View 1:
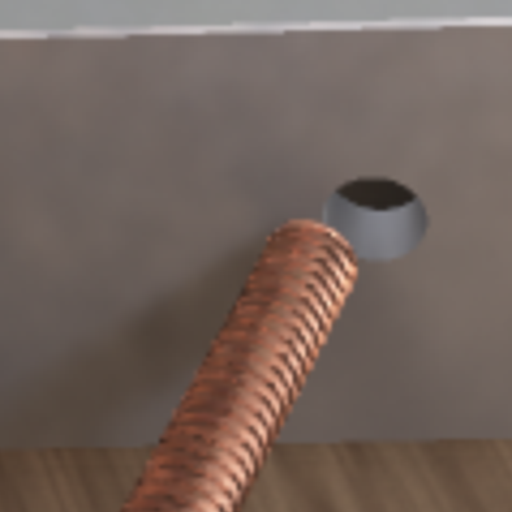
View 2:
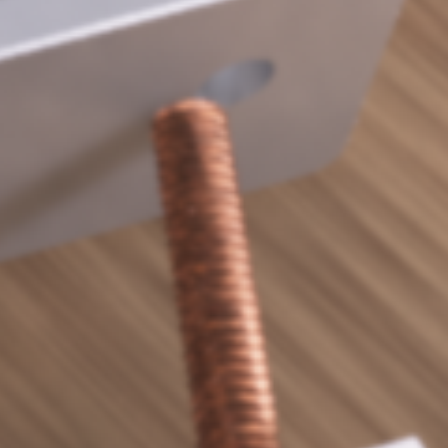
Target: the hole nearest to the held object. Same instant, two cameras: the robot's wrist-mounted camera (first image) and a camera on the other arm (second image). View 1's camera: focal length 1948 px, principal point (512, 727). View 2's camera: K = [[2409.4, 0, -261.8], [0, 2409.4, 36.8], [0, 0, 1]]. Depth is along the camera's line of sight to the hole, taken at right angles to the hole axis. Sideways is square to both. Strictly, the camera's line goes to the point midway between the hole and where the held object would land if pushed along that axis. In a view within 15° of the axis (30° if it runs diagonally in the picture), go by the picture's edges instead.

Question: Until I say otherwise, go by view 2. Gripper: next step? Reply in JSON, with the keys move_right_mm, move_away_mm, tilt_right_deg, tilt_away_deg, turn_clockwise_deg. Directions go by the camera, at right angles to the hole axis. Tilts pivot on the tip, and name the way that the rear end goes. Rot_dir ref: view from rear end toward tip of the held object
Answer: {"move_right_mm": 5.8, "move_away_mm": -0.6, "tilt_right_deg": 14, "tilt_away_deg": 8, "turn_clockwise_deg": 0}
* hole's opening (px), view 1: (375, 219)
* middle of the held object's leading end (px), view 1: (315, 255)
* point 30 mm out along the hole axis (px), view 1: (358, 490)
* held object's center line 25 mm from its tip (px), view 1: (208, 460)
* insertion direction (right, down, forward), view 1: [0.00, -0.82, 0.58]
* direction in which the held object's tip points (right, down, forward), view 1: [0.27, -0.77, 0.58]
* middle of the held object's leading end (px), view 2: (188, 119)
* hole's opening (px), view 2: (235, 83)
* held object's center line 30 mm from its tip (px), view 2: (228, 382)
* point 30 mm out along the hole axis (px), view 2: (358, 338)
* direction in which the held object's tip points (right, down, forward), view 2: [-0.02, -0.82, 0.57]
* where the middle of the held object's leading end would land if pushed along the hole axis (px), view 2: (184, 110)
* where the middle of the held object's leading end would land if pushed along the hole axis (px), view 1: (316, 246)
